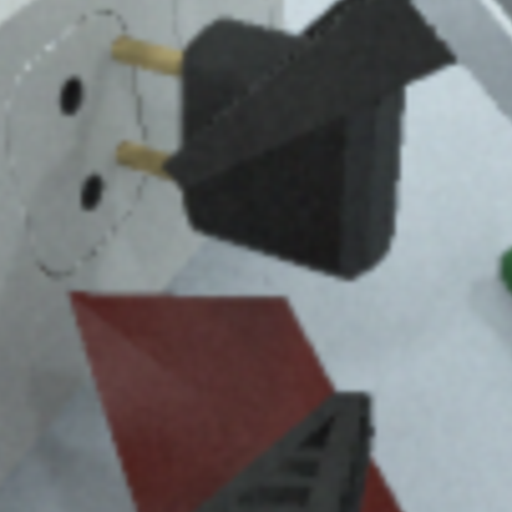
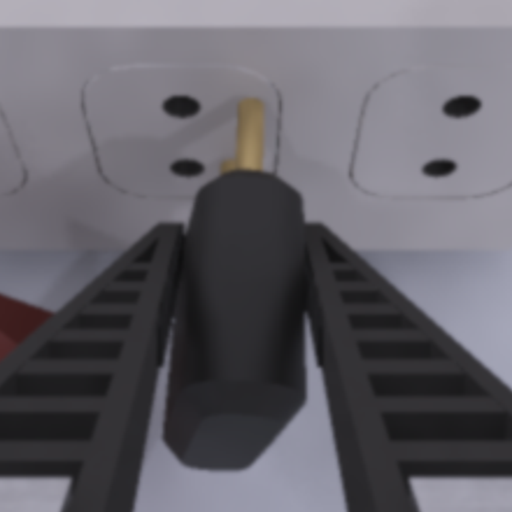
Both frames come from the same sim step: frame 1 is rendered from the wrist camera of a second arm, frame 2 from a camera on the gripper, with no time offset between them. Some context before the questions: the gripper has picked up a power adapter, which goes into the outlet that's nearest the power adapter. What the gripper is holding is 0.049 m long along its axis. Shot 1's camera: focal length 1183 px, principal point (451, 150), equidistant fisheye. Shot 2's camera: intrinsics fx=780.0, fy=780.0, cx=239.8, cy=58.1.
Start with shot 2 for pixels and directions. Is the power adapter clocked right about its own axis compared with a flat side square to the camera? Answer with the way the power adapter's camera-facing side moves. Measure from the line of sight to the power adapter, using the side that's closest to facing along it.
yes
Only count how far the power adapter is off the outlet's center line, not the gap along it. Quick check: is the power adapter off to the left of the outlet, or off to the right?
It's off to the right.
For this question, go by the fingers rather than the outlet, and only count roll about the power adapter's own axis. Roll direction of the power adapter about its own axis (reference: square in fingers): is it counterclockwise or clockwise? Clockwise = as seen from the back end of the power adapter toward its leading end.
clockwise
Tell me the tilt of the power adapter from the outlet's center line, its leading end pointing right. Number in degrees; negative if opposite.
+2
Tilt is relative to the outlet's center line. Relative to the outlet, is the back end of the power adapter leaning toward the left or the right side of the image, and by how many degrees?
Toward the left side, 2 degrees
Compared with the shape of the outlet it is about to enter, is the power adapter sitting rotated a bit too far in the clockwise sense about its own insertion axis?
Yes
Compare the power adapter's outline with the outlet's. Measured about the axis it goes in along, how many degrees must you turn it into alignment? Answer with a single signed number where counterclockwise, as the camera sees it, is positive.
+10 degrees
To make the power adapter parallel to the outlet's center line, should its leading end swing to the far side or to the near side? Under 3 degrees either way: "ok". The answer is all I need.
ok
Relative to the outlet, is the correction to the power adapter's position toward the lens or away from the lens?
Away from the lens
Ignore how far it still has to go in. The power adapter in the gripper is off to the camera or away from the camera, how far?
To the camera, 3 mm.
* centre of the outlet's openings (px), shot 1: (82, 145)
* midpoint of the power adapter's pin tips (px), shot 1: (118, 101)
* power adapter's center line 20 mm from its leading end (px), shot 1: (219, 130)
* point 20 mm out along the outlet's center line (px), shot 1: (186, 173)
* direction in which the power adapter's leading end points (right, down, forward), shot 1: [-0.92, -0.25, 0.31]
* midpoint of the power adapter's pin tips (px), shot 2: (241, 135)
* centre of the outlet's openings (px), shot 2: (184, 139)
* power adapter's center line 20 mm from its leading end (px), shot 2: (236, 242)
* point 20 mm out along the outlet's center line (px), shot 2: (178, 244)
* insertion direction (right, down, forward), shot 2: [0.00, -0.77, 0.64]
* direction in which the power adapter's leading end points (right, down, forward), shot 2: [0.04, -0.77, 0.63]
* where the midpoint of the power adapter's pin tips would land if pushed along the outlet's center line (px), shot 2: (241, 130)
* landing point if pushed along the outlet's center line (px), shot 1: (113, 100)
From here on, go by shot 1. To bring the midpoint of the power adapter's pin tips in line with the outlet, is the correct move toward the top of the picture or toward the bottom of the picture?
down
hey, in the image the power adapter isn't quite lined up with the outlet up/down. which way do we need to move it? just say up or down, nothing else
down
